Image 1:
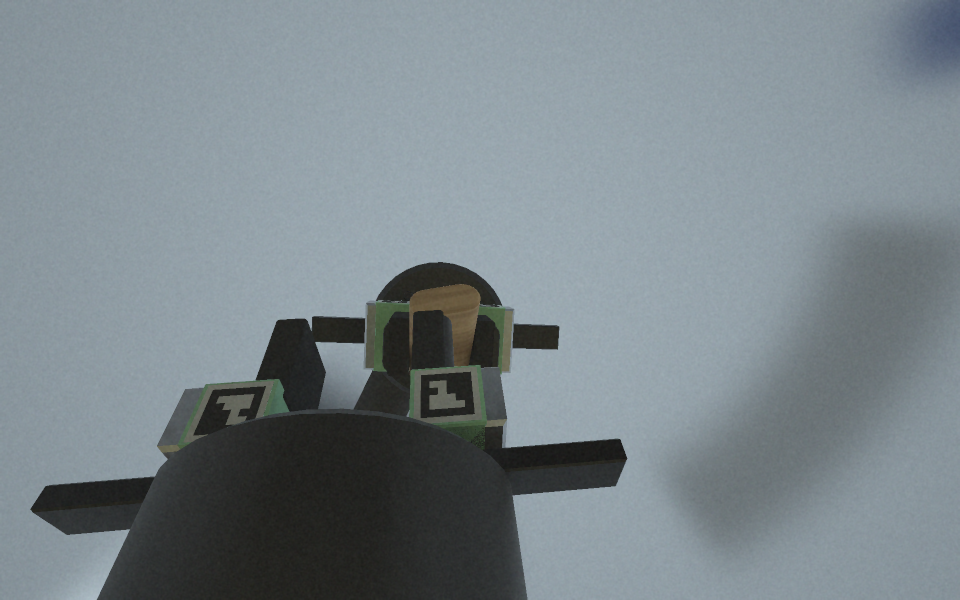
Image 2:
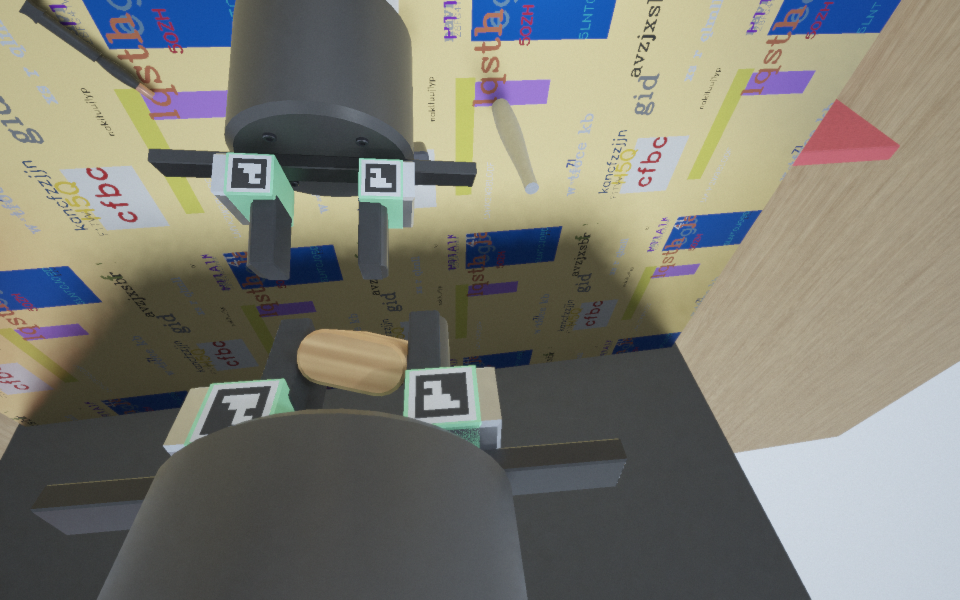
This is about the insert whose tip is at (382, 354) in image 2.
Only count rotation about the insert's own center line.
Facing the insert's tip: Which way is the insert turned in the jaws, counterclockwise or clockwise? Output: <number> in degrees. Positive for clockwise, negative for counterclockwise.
-16
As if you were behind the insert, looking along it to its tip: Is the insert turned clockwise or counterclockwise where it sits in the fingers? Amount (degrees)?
16° clockwise
